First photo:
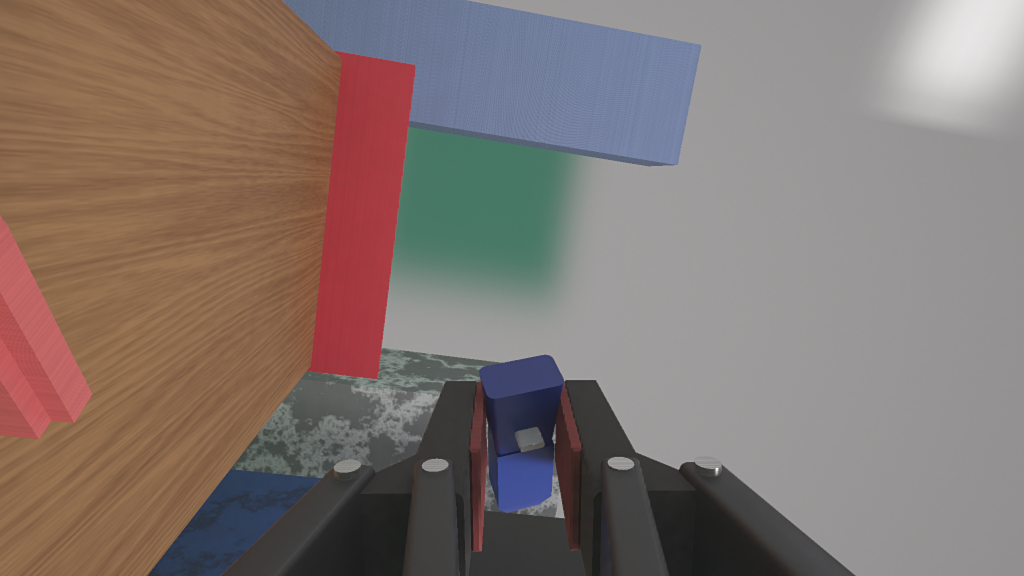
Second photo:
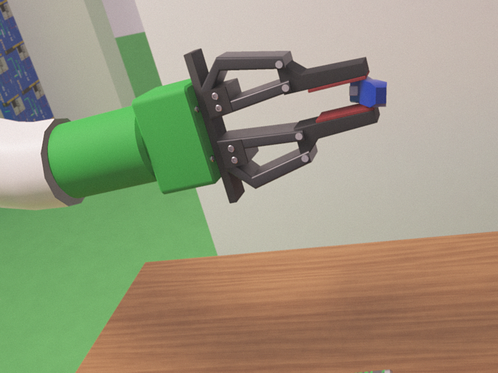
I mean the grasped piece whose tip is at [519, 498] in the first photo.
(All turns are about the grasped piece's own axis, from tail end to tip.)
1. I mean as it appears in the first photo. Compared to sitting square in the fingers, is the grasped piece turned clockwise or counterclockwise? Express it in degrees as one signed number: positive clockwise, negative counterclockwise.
-15.5
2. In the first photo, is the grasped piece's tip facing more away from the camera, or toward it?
Away
